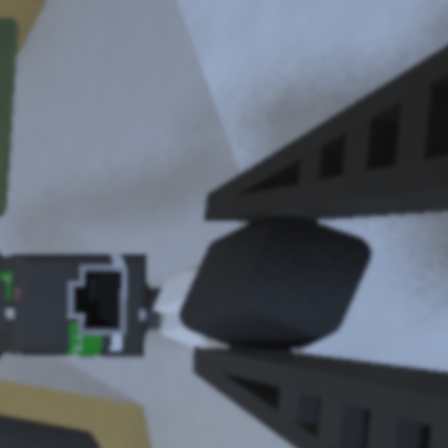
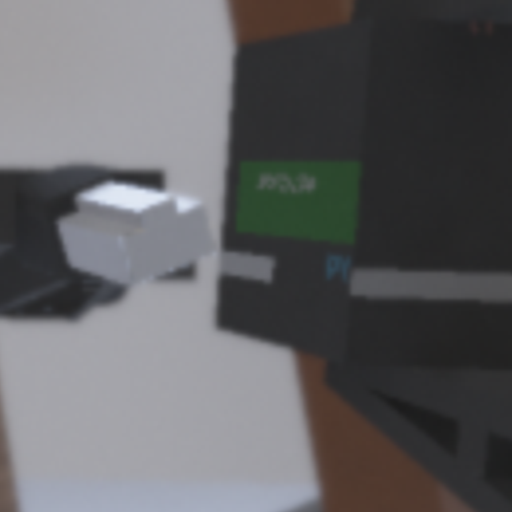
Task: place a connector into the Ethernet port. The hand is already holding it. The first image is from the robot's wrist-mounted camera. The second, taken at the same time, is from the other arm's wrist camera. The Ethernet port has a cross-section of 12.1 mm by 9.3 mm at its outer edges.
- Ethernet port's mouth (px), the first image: (102, 300)
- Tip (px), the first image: (193, 308)
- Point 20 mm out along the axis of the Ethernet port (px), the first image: (146, 299)
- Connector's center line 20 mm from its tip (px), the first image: (255, 290)
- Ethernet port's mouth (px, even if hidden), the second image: (309, 231)
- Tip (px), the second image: (169, 245)
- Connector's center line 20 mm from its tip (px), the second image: (81, 222)
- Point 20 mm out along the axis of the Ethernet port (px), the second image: (199, 221)
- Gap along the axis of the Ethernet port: 29.4 mm
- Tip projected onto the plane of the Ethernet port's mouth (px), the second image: (323, 267)
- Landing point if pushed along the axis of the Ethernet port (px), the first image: (119, 307)

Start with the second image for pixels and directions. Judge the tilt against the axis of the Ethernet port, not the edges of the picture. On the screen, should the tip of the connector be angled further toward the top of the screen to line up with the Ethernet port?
Yes

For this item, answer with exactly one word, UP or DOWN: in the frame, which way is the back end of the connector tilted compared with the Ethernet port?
UP

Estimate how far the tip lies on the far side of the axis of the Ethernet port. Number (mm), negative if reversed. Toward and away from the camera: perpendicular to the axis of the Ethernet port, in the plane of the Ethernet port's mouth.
1.8

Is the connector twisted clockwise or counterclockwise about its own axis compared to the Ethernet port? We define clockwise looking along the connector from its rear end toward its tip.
Clockwise

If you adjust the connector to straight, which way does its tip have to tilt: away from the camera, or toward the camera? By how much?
Toward the camera, 8 degrees

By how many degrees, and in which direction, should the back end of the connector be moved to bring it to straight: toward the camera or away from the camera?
8°, away from the camera

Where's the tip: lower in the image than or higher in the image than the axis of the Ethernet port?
Lower

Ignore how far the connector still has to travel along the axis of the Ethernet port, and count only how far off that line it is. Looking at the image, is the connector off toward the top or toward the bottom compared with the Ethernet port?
It's off toward the bottom of the image.
